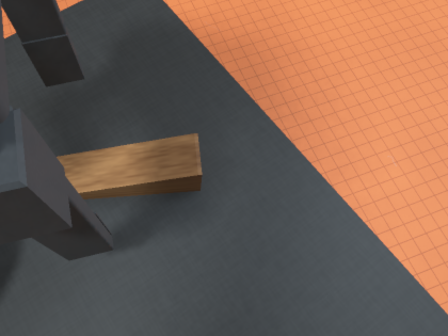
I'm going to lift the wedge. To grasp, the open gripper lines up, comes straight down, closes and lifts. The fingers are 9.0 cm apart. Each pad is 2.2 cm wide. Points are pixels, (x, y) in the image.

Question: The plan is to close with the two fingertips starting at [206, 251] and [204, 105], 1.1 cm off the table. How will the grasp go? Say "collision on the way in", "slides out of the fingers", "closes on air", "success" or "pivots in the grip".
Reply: success
